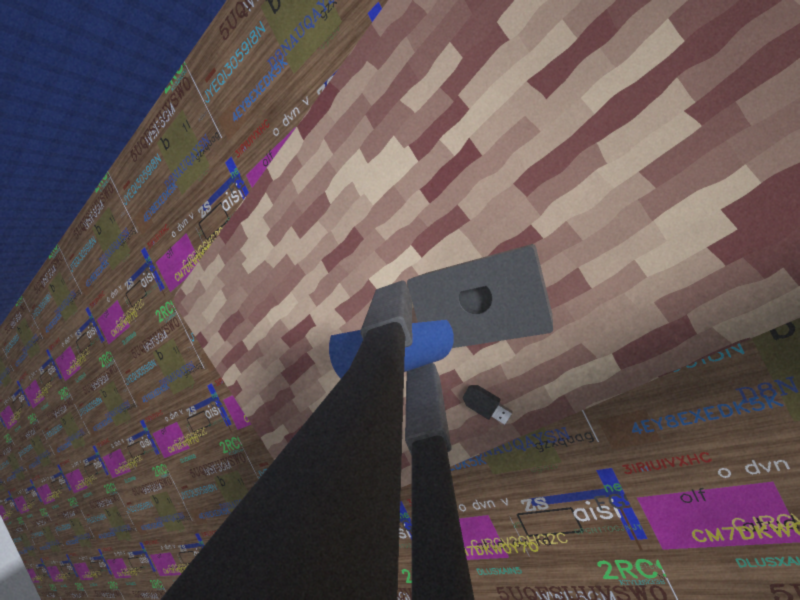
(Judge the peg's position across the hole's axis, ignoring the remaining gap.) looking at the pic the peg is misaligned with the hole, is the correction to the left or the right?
to the right
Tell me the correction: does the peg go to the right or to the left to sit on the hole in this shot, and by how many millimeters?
To the right, 2.2 millimeters
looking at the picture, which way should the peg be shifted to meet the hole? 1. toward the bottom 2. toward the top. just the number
2
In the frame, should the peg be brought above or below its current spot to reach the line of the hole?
Above
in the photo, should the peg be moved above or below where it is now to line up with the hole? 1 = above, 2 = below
1
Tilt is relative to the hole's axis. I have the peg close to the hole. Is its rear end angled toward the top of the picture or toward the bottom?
Top
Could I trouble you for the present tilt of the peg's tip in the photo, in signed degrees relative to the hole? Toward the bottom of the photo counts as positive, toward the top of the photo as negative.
+10°
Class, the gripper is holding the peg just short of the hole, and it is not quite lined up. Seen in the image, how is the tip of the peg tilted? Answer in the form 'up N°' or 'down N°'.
down 10°
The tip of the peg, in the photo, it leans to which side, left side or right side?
right
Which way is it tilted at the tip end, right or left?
right
